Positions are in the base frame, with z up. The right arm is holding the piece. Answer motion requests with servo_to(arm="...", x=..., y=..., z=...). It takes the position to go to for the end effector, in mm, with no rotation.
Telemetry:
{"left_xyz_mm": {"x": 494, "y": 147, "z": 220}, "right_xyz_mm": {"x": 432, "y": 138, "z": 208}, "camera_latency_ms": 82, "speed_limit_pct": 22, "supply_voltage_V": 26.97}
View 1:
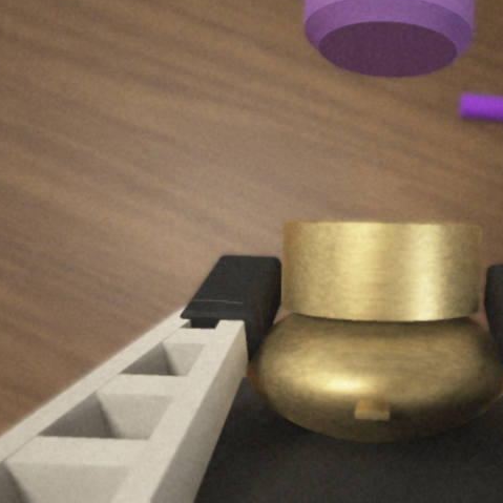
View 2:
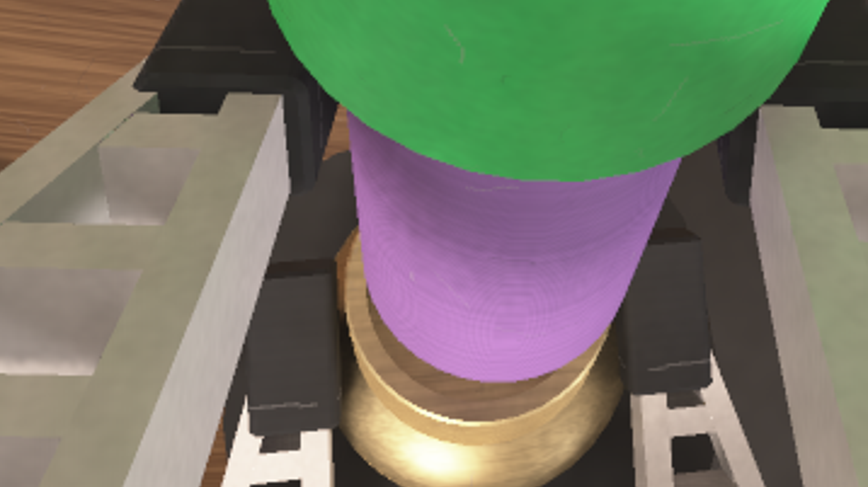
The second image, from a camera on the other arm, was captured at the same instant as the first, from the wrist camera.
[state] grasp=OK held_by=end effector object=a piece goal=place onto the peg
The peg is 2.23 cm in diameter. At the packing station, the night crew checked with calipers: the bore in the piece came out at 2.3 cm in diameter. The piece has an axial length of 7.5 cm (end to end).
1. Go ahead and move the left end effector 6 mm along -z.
servo_to(arm="left", x=494, y=147, z=214)
